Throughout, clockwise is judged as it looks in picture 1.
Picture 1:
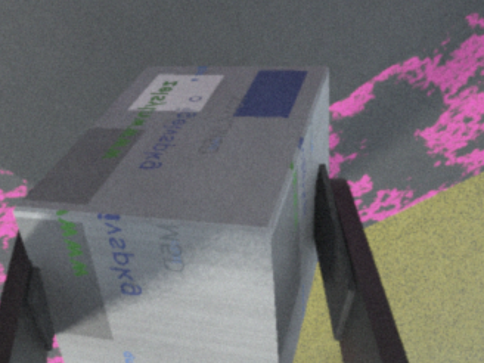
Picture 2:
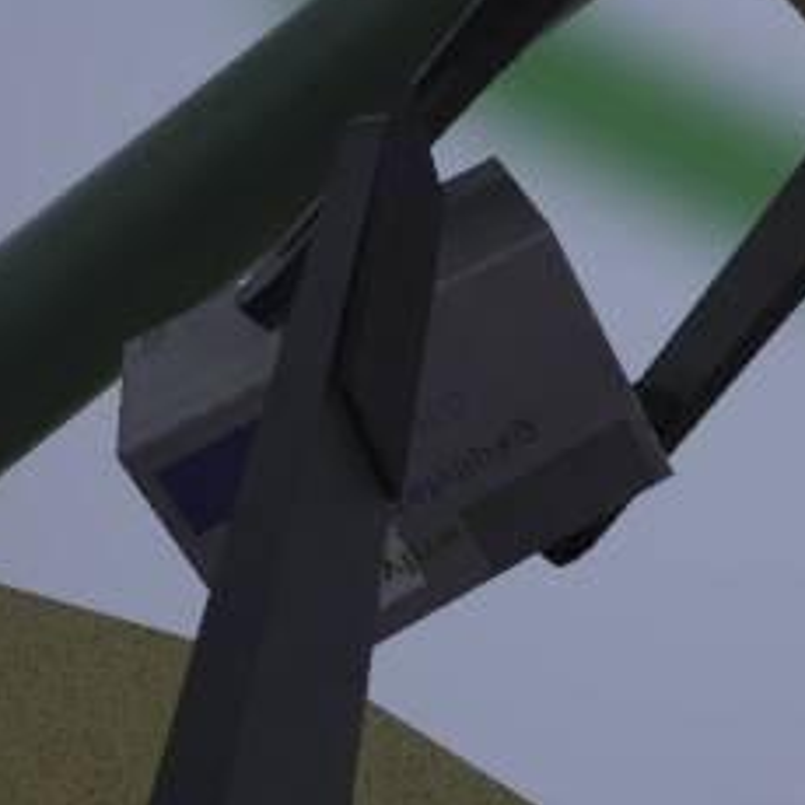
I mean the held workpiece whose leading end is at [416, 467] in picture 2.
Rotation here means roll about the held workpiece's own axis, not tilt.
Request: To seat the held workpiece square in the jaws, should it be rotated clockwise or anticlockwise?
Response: anticlockwise

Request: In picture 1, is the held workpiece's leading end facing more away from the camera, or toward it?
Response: toward
